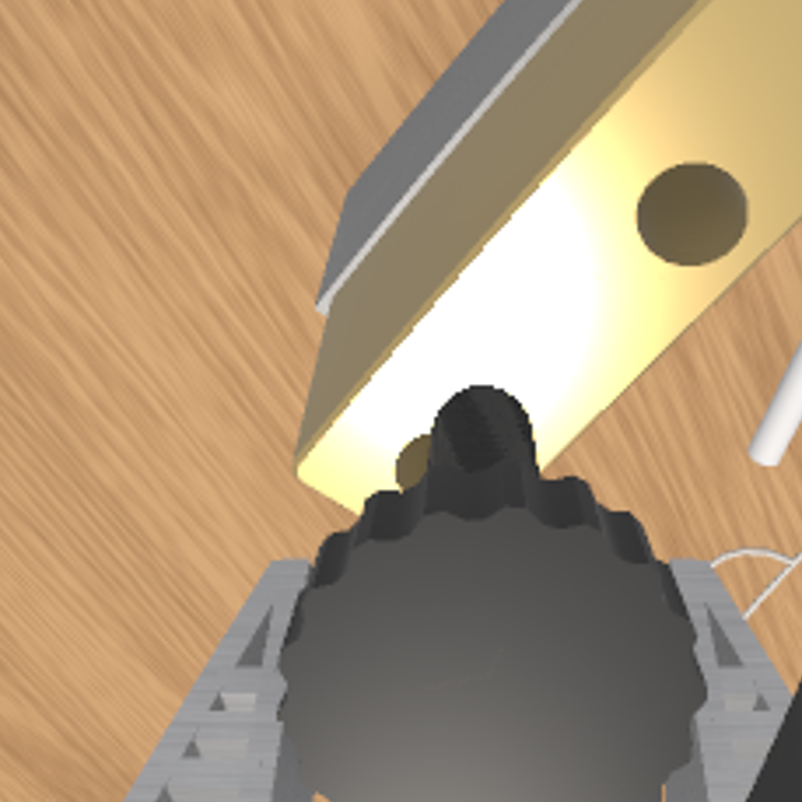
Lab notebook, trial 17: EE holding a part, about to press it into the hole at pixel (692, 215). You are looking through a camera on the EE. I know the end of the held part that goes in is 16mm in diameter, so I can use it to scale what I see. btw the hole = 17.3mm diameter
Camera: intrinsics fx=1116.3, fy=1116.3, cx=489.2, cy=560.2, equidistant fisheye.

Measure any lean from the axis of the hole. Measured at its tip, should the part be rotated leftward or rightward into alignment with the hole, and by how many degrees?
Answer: Rightward, 4°
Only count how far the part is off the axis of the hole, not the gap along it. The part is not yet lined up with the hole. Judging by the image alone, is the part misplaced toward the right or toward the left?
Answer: Toward the left
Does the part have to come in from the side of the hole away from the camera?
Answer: Yes
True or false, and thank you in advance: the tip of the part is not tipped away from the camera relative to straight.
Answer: False
